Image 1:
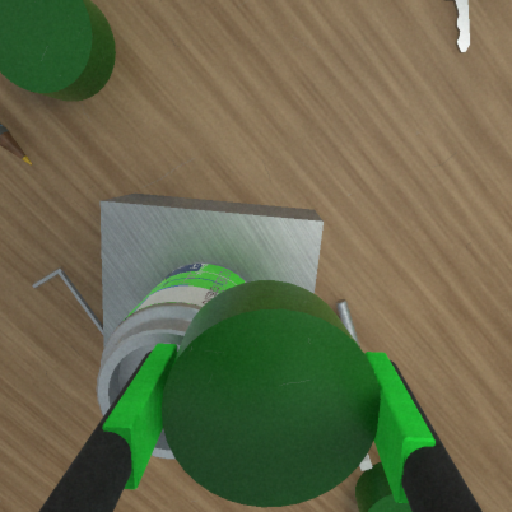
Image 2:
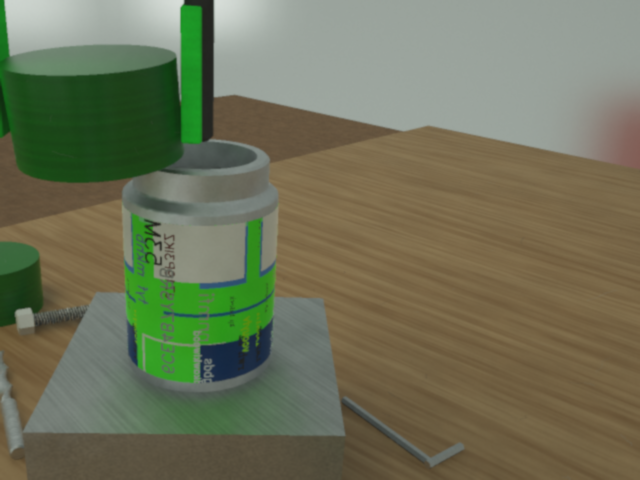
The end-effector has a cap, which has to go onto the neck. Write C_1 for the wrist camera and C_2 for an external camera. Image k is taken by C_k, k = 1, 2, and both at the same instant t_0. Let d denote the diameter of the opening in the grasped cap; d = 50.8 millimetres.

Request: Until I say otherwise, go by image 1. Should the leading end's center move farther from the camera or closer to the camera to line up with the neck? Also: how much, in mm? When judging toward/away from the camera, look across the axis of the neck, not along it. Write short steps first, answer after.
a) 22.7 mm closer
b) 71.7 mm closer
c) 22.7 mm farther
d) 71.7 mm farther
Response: Image 1: leading end at (265, 363), neck at (168, 399)
Image 2: leading end at (103, 155), neck at (201, 154)
Let g be the gap along the axis, d the offset away from image 1's camera, and s the offset to the right in image 1
s ≈ 27.2 mm
In image 1 it looks -21.4 mm out along the axis: 0.54 g + 0.83 d - 0.14 s = -21.4
In image 2 it looks -1.3 mm out along the axis: 0.97 g + 0.24 d + 0.07 s = -1.3
Solving: g = 2.3 mm, d = -22.7 mm
Answer: c
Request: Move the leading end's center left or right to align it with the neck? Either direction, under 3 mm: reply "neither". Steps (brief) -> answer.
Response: Leading end at (265, 363), neck at (168, 399)
Gap along the axis ≈ 2.5 mm
Pushed straight on, it lands at (265, 360)
Its miss has a component of 83.6 px right
Scale that way ≈ 3.08 px/mm
Offset = 83.6 / 3.08 = 27.1 mm
Answer: left
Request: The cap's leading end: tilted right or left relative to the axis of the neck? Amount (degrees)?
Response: 3° left
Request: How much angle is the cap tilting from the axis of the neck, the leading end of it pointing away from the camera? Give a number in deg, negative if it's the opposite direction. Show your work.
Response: If it were straight, the cap would be seen about 26° from end-on
It's seen about 23° from end-on
Its tail end leans 26 - 23 = 3° closer to the camera, so its leading end points farther from the camera
Answer: +3
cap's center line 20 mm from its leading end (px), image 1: (269, 392)
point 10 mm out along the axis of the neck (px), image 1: (160, 415)
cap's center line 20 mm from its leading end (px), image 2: (95, 96)
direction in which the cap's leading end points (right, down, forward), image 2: [0.00, 0.91, 0.42]
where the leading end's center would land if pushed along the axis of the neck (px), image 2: (103, 163)
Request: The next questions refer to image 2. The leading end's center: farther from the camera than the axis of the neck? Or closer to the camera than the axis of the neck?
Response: closer
